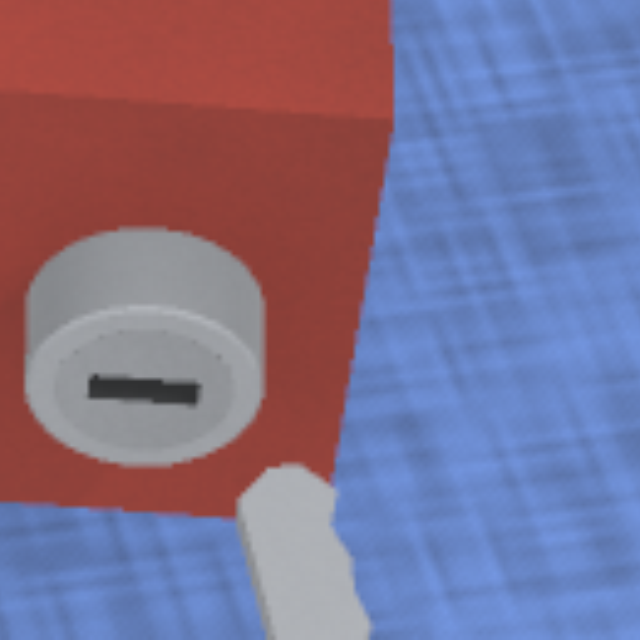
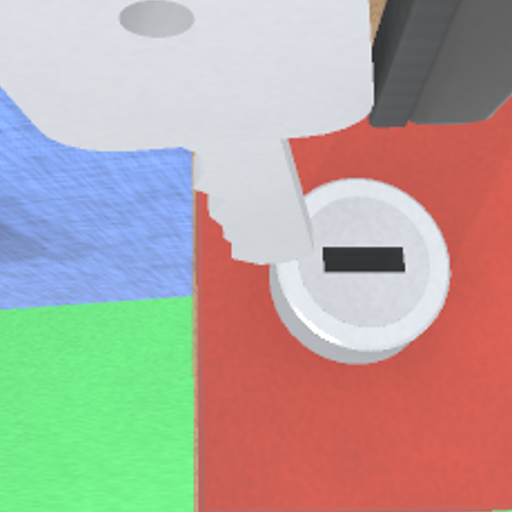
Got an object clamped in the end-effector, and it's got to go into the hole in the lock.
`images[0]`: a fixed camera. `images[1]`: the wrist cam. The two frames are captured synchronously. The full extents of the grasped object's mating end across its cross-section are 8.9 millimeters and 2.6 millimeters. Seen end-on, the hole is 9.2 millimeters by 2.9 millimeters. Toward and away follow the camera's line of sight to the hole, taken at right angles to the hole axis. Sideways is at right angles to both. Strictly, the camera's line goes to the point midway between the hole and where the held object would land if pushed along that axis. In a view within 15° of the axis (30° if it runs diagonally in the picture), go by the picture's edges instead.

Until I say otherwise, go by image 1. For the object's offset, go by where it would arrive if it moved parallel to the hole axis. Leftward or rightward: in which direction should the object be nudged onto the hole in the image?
Leftward

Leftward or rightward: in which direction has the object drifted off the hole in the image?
Rightward

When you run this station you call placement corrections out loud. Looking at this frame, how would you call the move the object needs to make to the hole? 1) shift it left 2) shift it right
1

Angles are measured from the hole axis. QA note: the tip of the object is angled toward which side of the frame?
Left

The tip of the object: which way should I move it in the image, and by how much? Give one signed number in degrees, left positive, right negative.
-12°

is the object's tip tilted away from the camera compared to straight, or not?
no

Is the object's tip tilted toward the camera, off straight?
Yes.
